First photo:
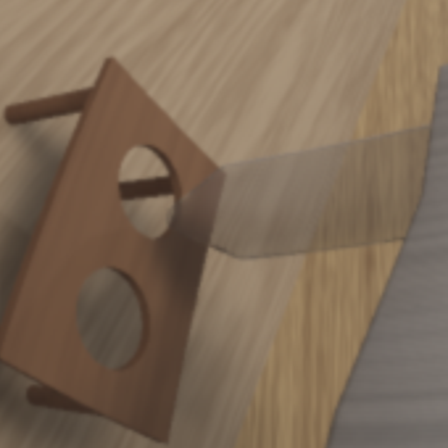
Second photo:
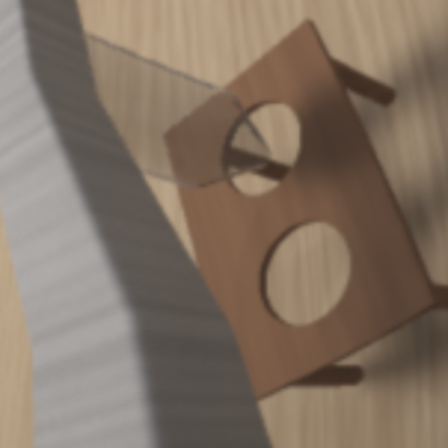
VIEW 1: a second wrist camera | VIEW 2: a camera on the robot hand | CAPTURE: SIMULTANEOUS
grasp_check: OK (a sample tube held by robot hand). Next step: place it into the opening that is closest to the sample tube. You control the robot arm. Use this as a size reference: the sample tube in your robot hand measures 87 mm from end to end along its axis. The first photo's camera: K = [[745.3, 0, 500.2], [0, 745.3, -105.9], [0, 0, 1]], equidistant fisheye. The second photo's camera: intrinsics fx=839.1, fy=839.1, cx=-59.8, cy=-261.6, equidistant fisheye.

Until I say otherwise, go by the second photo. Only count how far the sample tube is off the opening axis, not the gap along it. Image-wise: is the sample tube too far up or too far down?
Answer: Too far down

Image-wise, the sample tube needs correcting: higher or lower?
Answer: Higher

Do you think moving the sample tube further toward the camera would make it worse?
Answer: Yes

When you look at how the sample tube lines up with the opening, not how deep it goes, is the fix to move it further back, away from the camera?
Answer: Yes

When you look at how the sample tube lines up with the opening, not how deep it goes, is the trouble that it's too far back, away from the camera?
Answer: No
